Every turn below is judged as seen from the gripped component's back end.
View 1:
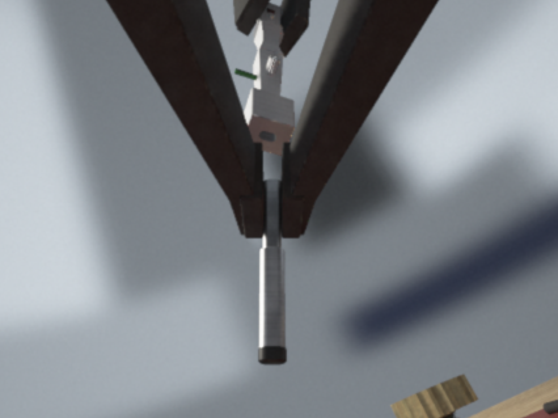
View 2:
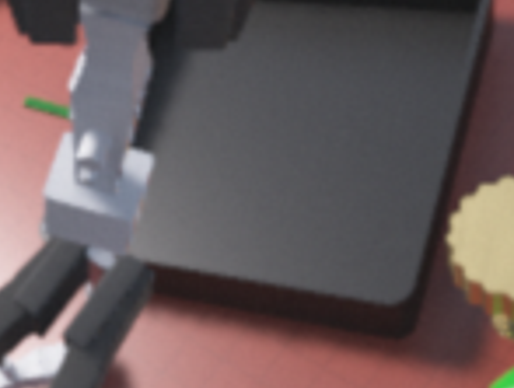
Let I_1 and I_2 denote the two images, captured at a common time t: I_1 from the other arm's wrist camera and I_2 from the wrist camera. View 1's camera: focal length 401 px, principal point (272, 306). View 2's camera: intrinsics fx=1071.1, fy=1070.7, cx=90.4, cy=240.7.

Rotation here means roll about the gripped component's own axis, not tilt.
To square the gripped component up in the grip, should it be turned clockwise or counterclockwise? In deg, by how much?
14 degrees counterclockwise
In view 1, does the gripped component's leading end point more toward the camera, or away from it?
toward
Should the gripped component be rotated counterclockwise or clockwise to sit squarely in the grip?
counterclockwise
